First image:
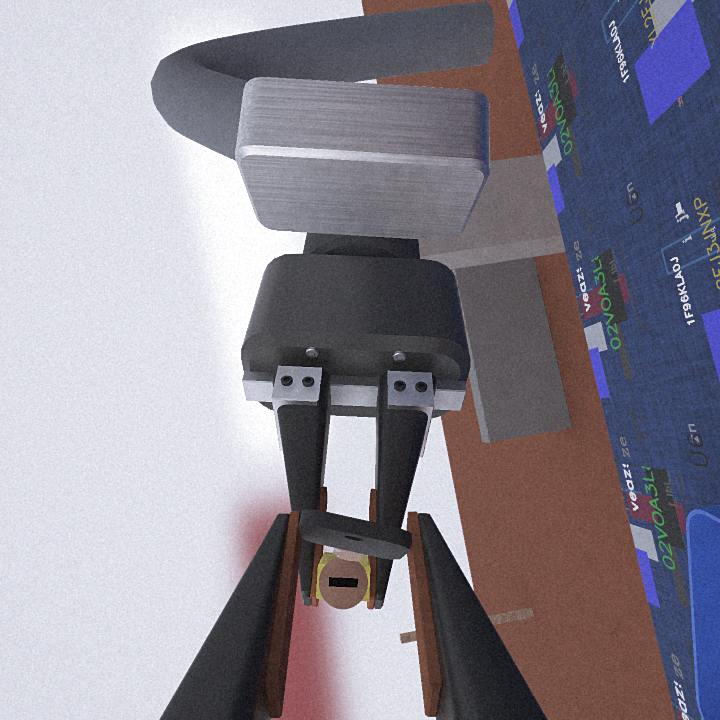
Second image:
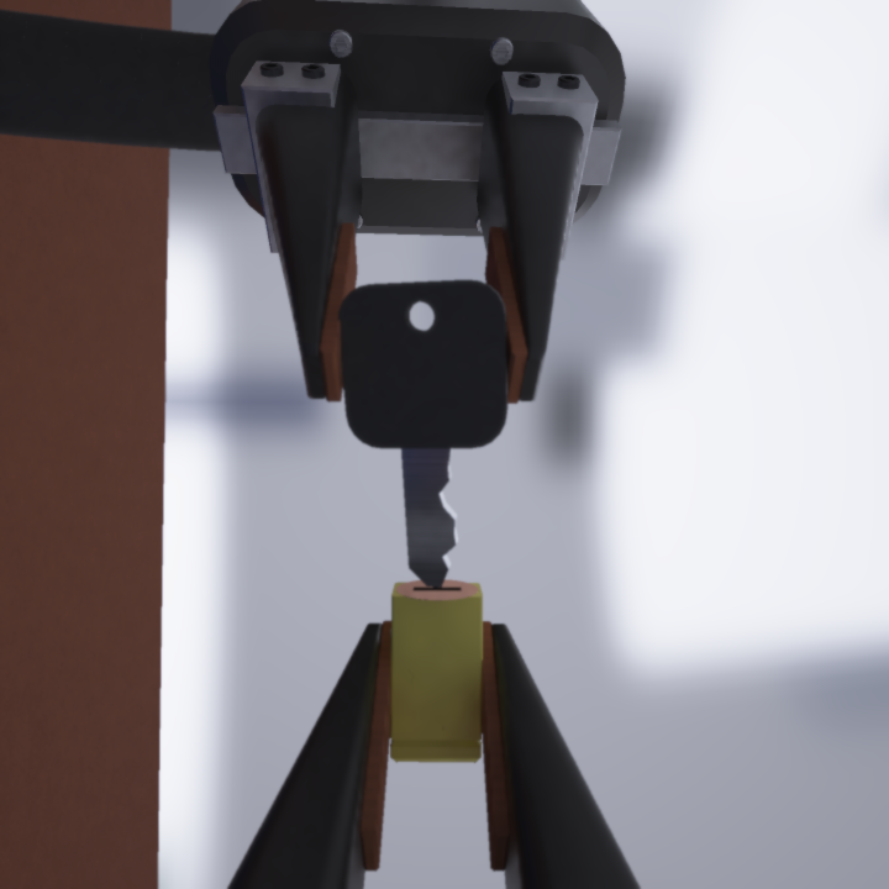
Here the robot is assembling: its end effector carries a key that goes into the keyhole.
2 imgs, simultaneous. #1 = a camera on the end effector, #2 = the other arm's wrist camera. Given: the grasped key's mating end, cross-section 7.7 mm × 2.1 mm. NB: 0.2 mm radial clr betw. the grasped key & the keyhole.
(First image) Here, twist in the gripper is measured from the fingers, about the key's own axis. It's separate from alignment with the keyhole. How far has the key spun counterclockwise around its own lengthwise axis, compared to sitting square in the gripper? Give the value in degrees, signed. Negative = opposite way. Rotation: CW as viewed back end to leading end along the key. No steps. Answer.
-12
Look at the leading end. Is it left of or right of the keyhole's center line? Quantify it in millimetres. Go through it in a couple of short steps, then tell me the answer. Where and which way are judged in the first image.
Leading end at (345, 555), keyhole at (343, 582)
Gap along the axis ≈ 2.7 mm
Pushed straight in, it lands at (345, 554)
Its miss has a component of 2.2 px right
Scale that way ≈ 3.56 px/mm
Offset = 2.2 / 3.56 = 0.6 mm
Answer: Right, 0.6 mm
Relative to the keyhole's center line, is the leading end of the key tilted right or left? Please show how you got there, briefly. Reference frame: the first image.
Leading end at (345, 555)
30 mm back along its center line: (352, 539)
If it were straight, that would be at (343, 574)
The difference has a component of 8.8 px right
At about 4.53 px/mm, that's 8.8 / 4.53 = 1.9 mm
Its back end leans asin(1.9 / 30) = 4° that way, so its leading end points left
Answer: Left
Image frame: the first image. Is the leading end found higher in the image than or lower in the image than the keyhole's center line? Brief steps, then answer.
Leading end at (345, 555), keyhole at (343, 582)
Gap along the axis ≈ 2.7 mm
Pushed straight in, it lands at (345, 554)
Its miss has a component of 27.8 px up in the image
Scale that way ≈ 3.83 px/mm
Offset = 27.8 / 3.83 = 7.3 mm
Answer: Higher
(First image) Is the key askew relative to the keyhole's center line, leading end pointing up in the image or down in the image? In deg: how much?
Down, 14 deg
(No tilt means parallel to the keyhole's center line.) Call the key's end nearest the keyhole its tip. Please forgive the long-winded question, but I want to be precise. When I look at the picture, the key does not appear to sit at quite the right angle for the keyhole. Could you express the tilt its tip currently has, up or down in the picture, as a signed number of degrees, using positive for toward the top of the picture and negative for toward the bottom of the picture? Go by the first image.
-14°
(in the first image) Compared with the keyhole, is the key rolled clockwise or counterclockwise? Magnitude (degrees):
Clockwise, 9 deg
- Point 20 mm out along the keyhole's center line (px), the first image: (341, 597)
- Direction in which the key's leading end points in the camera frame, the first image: [-0.08, 0.48, 0.87]
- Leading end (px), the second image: (435, 583)
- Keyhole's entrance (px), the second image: (437, 589)
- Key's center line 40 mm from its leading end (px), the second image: (421, 321)
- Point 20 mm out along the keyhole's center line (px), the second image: (438, 470)
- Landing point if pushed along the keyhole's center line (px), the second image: (435, 601)
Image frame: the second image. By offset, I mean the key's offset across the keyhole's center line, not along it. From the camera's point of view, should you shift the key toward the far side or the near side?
The far side
